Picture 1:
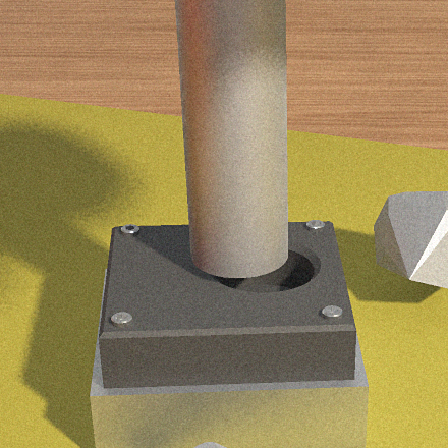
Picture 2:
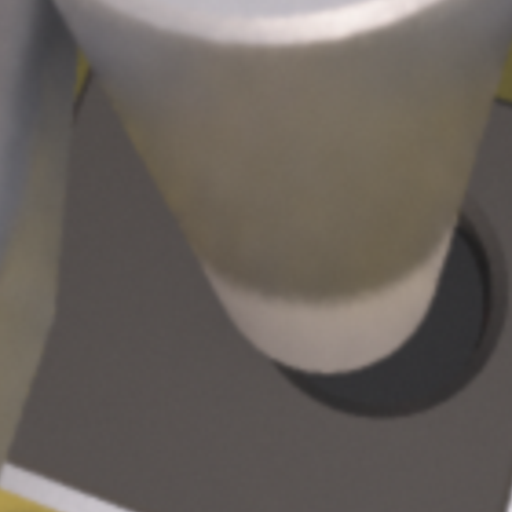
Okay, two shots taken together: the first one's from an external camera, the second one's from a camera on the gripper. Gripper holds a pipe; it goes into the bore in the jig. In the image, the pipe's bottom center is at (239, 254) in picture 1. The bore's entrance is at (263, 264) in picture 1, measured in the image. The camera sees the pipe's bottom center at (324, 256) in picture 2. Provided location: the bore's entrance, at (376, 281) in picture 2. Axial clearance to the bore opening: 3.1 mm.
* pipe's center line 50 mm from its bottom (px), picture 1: (233, 70)
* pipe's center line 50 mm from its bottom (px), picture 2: (314, 160)
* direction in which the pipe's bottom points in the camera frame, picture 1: [0.00, 0.82, 0.57]
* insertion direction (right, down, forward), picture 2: [0.09, 0.38, 0.92]
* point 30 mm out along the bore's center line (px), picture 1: (262, 159)
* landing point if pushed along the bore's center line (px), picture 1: (240, 264)
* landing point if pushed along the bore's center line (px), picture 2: (324, 260)
